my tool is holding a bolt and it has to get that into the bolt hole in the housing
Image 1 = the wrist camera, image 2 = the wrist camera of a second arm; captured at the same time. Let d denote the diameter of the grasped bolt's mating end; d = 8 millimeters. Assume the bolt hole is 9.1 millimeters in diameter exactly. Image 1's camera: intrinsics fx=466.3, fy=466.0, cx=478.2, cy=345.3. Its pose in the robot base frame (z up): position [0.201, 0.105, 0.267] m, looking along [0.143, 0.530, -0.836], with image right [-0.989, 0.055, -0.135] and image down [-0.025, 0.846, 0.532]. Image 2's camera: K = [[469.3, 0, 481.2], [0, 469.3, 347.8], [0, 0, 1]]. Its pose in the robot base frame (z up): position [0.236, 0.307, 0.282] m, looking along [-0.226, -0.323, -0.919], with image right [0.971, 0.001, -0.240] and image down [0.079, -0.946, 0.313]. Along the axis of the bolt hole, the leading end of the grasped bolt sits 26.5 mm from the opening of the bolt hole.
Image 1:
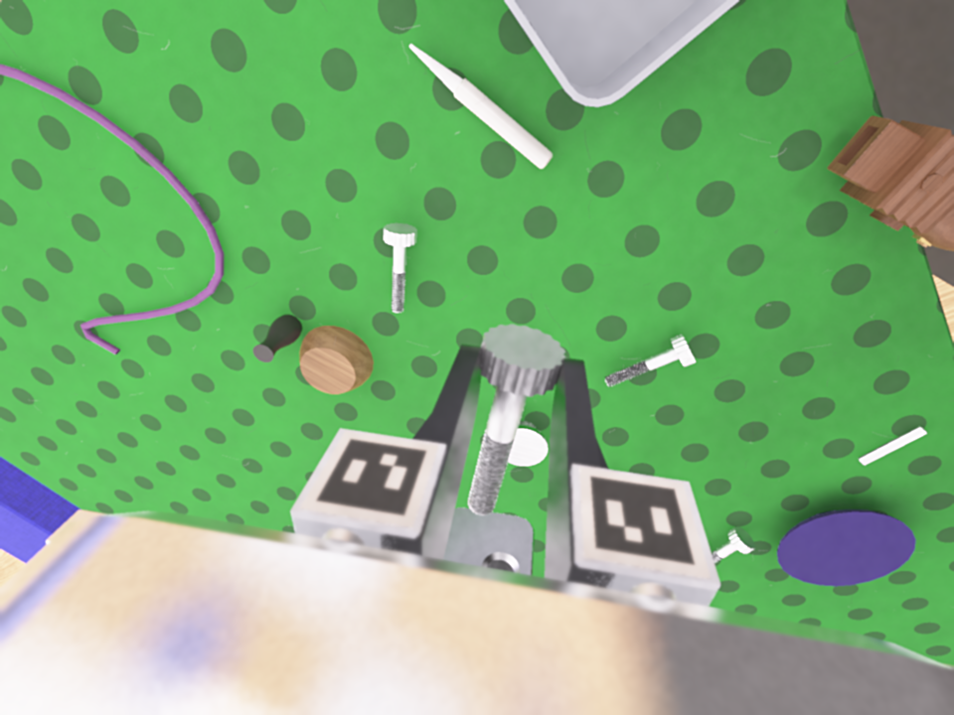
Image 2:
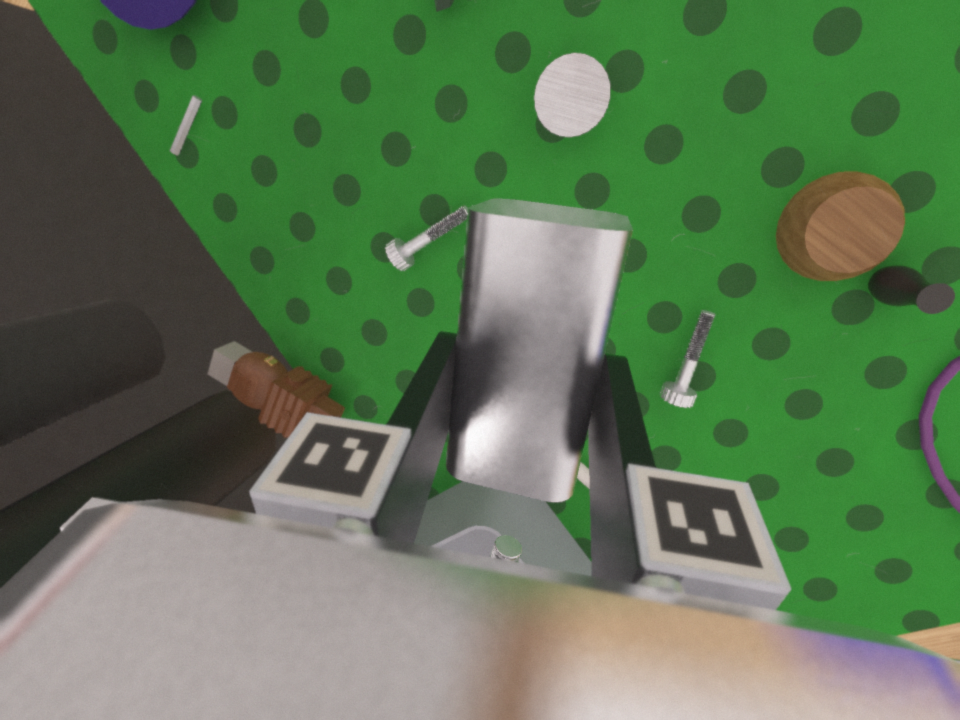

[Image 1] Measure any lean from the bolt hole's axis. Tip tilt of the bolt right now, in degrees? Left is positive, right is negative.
+7°

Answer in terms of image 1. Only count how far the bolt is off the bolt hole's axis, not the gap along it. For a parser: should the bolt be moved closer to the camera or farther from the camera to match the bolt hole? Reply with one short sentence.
It should be moved closer to the camera.

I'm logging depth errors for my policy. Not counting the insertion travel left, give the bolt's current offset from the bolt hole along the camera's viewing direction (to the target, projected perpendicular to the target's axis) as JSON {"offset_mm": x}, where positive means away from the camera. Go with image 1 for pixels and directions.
{"offset_mm": 1}

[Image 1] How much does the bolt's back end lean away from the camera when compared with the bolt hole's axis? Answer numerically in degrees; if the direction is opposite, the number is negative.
-1

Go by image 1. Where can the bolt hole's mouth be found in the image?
[500, 569]

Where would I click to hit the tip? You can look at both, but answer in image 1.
[481, 504]

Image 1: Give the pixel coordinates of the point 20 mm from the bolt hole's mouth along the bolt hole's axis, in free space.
[506, 526]

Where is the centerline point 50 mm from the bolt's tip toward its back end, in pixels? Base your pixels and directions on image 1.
[520, 361]

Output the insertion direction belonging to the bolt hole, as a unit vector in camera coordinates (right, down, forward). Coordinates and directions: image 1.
[-0.07, 0.86, 0.50]

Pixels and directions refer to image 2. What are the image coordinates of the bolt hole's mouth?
[489, 460]

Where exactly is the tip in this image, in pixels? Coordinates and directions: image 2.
[508, 545]

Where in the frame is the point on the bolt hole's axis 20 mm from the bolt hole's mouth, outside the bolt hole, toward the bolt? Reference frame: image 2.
[481, 521]

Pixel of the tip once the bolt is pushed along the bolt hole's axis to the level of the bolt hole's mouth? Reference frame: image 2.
[521, 466]

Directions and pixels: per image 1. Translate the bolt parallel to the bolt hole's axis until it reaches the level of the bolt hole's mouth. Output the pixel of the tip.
[475, 562]
